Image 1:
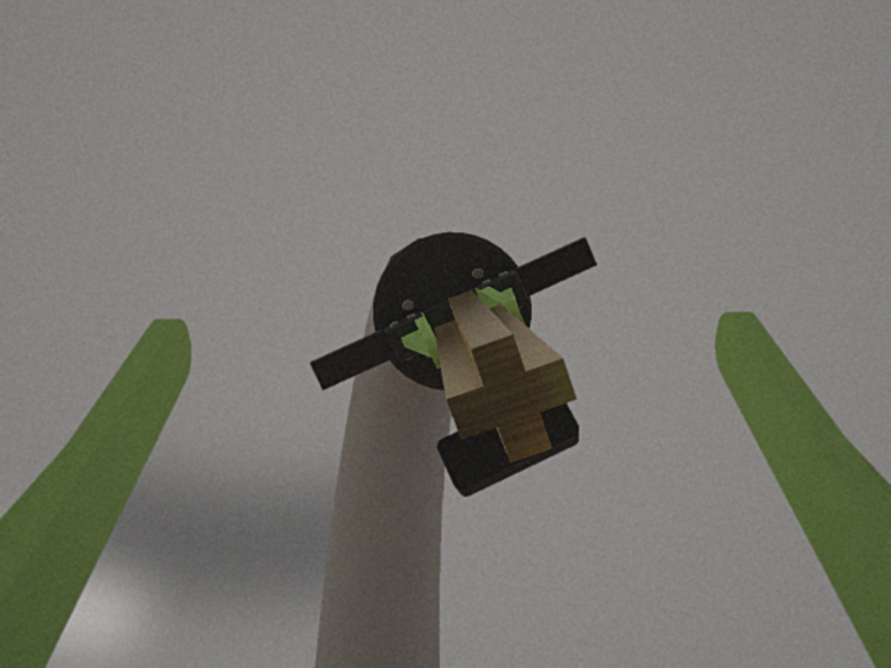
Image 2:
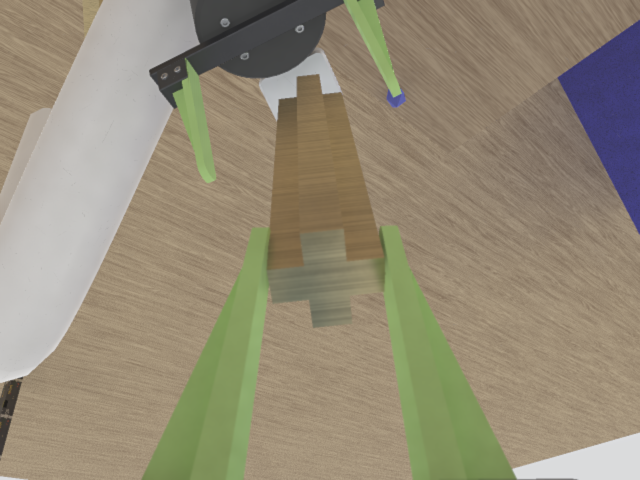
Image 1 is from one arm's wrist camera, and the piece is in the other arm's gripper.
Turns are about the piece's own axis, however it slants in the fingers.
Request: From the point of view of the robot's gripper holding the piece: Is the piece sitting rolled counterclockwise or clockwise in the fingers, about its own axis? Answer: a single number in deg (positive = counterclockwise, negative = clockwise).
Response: +5

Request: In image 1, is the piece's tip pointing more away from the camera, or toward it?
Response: toward

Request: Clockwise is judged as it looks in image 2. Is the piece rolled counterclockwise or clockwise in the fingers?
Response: counterclockwise
